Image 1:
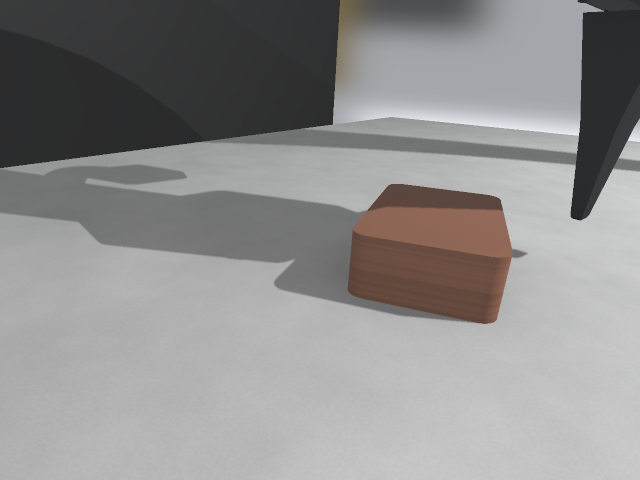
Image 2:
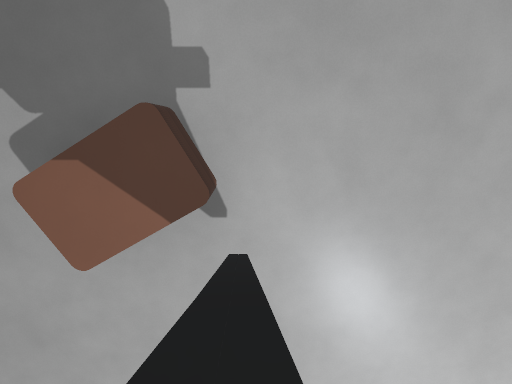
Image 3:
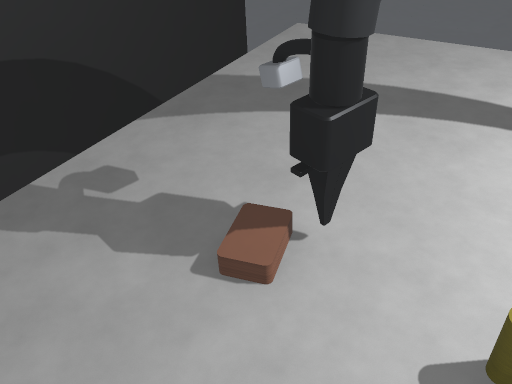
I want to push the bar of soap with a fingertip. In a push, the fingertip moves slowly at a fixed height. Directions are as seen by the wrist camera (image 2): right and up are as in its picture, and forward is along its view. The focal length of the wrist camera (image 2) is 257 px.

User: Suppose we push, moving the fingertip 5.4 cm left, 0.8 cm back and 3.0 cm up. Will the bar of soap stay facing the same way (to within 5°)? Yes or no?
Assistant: Yes

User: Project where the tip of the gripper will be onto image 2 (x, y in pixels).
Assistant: (138, 205)

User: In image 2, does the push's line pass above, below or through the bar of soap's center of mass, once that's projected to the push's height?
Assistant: Through it
